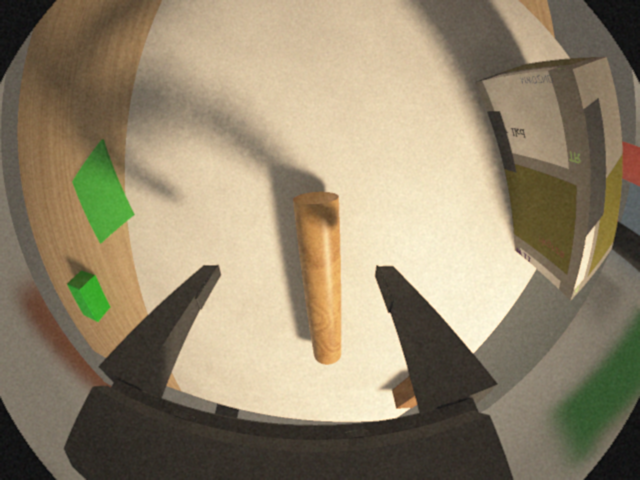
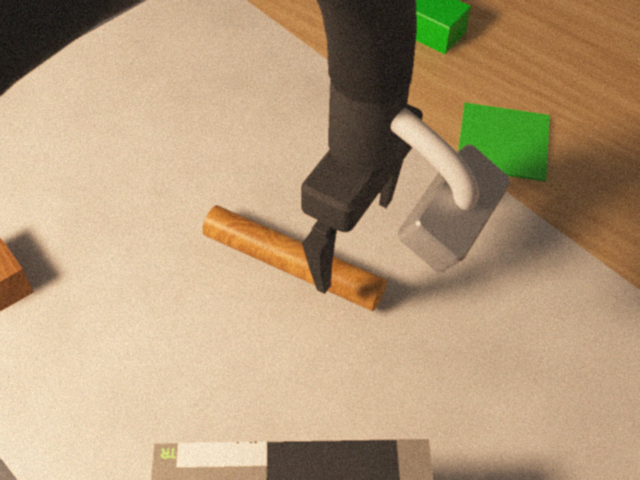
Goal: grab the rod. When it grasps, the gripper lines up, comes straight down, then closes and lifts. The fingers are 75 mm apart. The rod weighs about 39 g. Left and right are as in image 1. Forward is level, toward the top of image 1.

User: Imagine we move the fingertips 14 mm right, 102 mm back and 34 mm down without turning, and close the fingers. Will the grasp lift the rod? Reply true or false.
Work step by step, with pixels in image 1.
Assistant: Open fingertips: (279, 344) and (365, 343)
Their height above the table: 9 mm
Way in: clear.
The fingers overlap it by 16 mm from their tips.
Width at the pads: 24 mm
Once gripped, the pads press on it head-on.
Weight: about 39 g
Center of mass: (323, 296), 60 mm horizontally from the middle of where it's gripped
The pads can hold that.
Answer: true

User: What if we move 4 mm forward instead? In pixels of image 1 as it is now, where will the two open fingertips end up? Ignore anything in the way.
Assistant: (218, 262) and (376, 262)

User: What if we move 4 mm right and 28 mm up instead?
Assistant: (205, 309) and (400, 311)

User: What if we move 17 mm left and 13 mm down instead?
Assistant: (202, 255) and (338, 257)

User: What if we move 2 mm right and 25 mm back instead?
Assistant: (234, 307) and (371, 308)

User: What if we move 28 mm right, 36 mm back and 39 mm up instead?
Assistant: (273, 384) and (432, 372)

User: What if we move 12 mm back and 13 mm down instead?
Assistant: (233, 274) and (367, 275)

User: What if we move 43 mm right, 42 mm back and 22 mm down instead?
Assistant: (309, 305) and (417, 300)
